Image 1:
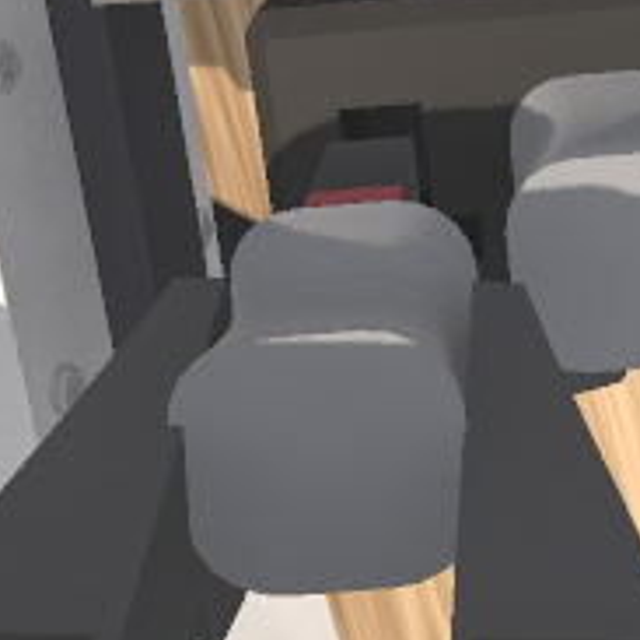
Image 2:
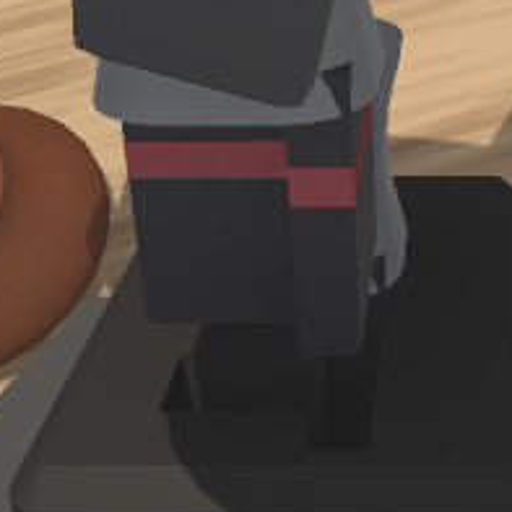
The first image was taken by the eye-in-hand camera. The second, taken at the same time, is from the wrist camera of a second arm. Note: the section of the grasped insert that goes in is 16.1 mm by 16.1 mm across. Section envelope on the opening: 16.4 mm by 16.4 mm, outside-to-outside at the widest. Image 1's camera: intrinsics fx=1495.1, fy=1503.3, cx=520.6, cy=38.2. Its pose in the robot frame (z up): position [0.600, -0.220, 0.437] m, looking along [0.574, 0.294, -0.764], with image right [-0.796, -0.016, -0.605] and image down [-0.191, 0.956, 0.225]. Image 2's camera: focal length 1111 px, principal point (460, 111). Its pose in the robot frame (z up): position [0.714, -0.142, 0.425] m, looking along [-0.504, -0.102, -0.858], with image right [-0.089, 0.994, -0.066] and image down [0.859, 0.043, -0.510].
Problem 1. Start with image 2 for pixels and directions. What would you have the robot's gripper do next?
It's lined up and straight, so guide it straight in.
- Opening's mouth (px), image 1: (390, 187)
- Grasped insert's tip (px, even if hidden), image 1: (381, 219)
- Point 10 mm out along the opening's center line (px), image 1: (379, 231)
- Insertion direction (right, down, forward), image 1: [0.01, -0.29, 0.96]
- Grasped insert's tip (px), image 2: (265, 297)
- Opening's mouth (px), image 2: (273, 381)
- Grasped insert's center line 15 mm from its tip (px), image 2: (250, 118)
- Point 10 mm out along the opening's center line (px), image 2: (265, 273)
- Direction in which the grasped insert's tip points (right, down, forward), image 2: [0.00, 0.92, 0.39]
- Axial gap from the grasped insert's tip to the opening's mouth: 7.8 mm
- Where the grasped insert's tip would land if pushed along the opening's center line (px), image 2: (271, 381)
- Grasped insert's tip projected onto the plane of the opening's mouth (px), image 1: (389, 186)
